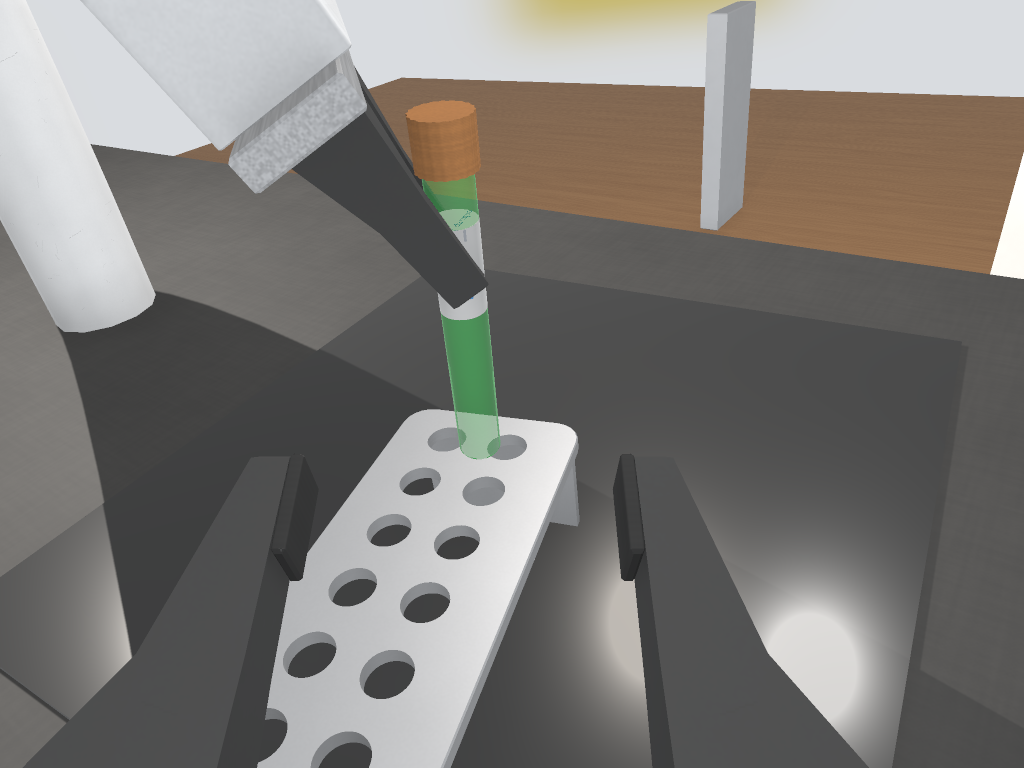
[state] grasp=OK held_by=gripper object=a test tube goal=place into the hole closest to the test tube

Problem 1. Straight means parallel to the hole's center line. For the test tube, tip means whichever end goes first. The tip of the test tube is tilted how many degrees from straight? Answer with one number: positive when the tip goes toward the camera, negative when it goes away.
-4°

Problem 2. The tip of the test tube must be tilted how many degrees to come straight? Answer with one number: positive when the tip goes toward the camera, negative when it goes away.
+4°

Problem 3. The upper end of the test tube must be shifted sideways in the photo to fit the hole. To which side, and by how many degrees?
Left, 2°

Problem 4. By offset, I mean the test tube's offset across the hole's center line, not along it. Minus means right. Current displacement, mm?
-1.3 mm

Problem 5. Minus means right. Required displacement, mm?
1.3 mm
